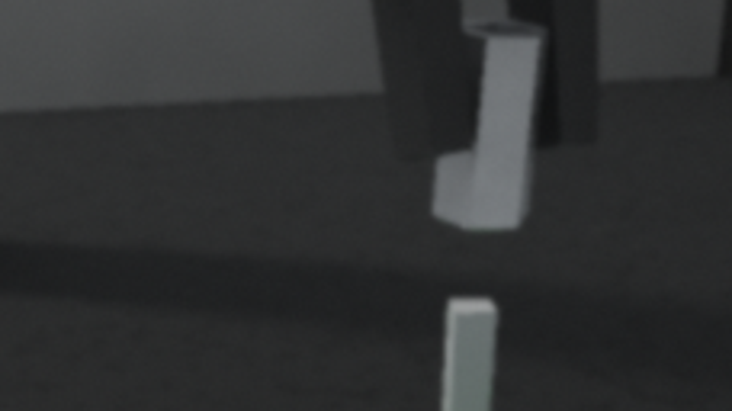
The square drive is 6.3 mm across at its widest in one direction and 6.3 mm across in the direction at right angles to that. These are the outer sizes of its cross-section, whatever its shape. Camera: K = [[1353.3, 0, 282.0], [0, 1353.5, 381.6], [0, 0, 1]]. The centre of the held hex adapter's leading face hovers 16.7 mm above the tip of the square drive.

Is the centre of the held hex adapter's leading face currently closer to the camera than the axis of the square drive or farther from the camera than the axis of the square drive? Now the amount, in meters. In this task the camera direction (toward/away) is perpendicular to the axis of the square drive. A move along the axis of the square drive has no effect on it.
closer, 0.0103 m
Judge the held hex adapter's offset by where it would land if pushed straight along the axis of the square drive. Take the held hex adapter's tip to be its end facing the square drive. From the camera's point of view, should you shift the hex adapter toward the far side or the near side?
The far side
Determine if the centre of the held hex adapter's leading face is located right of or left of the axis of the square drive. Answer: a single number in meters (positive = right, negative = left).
0.0003
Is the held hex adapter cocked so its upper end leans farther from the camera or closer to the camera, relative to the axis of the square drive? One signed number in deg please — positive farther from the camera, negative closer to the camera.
-4.8
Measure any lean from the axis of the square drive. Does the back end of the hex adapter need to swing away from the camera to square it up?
Yes
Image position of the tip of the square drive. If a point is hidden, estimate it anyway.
[472, 305]
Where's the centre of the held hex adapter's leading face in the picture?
[480, 215]
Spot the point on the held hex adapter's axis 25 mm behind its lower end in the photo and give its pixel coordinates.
[498, 37]
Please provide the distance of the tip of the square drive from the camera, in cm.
21.0 cm
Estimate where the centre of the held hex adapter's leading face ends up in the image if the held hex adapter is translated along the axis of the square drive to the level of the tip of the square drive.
[473, 327]
